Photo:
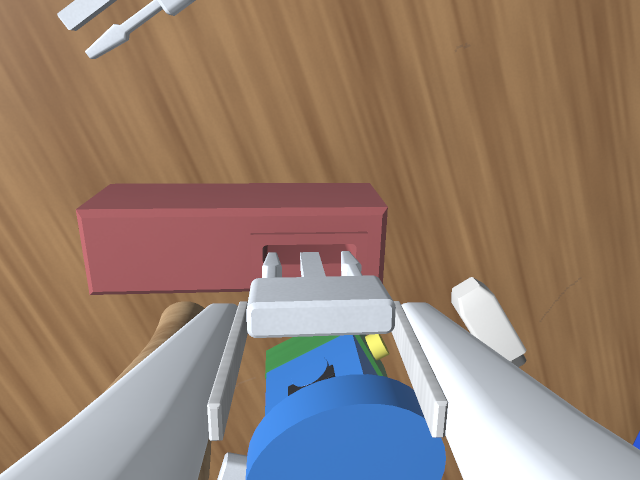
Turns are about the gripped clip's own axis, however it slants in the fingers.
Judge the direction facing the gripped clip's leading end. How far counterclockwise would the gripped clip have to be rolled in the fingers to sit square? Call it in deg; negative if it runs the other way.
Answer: 0

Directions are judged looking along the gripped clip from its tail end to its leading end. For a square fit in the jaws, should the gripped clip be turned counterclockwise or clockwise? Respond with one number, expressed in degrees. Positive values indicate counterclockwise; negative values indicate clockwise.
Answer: 0

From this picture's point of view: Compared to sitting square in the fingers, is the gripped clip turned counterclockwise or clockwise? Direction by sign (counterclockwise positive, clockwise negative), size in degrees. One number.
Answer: 0
